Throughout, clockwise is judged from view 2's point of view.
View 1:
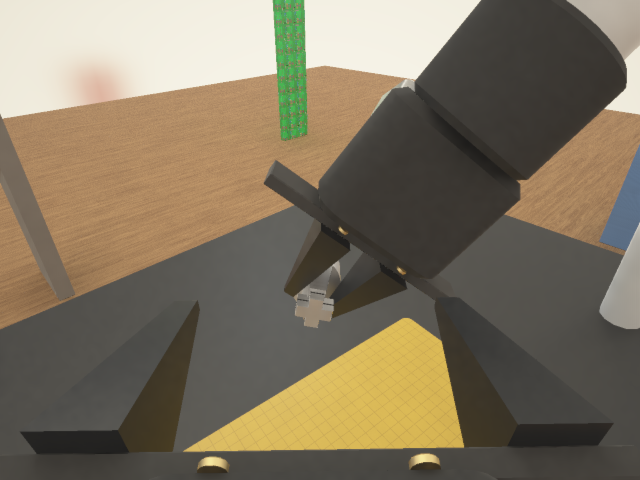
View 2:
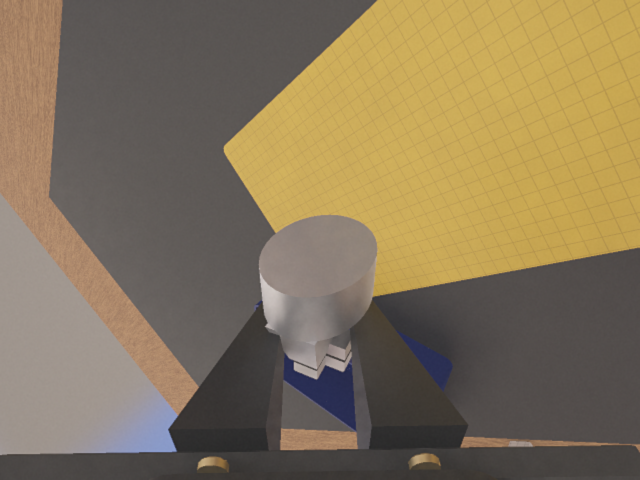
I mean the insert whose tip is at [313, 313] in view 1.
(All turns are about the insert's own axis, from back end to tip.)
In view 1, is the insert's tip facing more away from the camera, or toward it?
toward
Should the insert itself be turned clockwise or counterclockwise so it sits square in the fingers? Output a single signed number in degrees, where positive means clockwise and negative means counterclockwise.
-26
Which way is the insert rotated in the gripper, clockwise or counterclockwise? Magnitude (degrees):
clockwise, 26°
